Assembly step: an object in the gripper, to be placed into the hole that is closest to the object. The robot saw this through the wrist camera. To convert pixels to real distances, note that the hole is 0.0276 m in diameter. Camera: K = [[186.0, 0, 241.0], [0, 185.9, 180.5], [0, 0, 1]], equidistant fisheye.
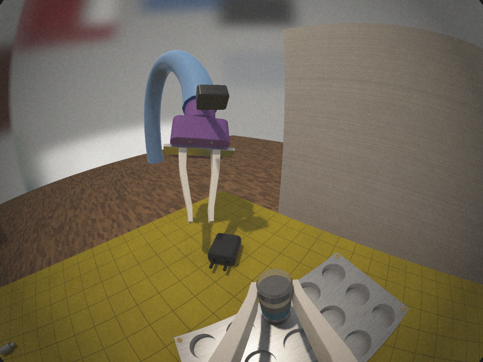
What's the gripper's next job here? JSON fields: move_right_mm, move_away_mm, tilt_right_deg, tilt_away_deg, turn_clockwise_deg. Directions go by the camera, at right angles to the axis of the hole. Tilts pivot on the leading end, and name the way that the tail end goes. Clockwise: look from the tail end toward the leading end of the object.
{"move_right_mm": 0.0, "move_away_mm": 0.0, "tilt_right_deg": 0, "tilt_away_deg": 0, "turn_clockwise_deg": 0}
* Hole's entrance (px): (276,312)
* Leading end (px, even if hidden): (276,310)
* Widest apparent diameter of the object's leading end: 24 px
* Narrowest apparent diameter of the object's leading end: 20 px
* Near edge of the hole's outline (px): (276,325)
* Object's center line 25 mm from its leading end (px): (275,299)
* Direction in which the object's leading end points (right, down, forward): [0.16, 0.88, 0.45]
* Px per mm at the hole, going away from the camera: 0.9
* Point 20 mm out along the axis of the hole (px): (275,304)
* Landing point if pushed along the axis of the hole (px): (276,312)
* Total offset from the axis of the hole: 0.1 mm
